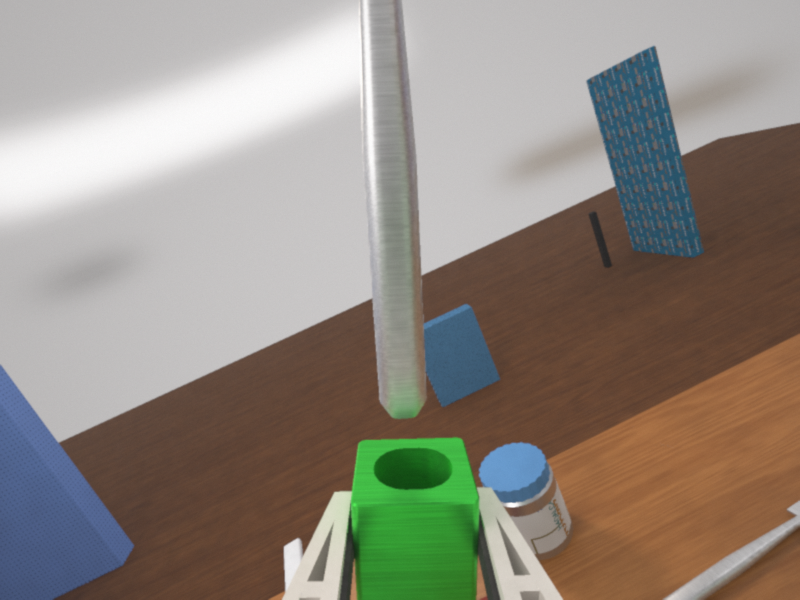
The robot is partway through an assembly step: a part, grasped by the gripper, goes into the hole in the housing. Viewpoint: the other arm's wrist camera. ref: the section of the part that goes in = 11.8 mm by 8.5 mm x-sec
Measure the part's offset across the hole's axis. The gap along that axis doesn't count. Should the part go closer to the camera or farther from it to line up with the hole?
Closer

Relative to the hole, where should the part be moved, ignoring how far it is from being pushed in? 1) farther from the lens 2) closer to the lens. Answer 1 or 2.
2

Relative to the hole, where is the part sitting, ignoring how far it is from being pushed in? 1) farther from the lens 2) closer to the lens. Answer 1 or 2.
1

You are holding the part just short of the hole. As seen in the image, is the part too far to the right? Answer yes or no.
No

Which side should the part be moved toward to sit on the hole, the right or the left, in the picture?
right

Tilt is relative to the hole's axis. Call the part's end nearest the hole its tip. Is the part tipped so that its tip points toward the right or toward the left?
Its tip points toward the right.
